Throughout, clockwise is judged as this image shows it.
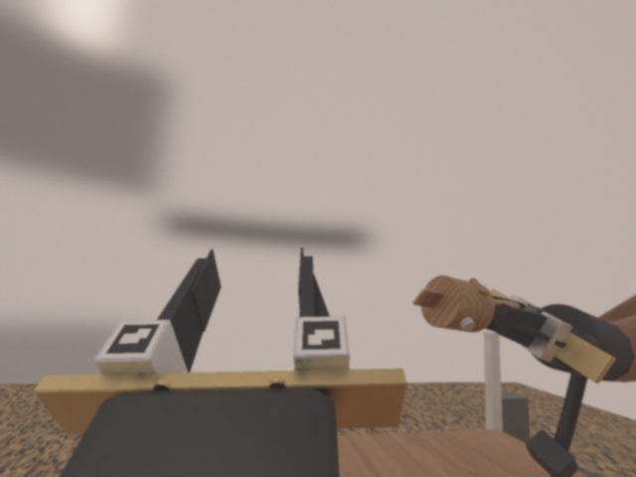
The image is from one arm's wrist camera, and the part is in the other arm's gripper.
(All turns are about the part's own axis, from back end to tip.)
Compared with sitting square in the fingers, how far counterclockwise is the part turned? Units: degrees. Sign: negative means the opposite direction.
-16
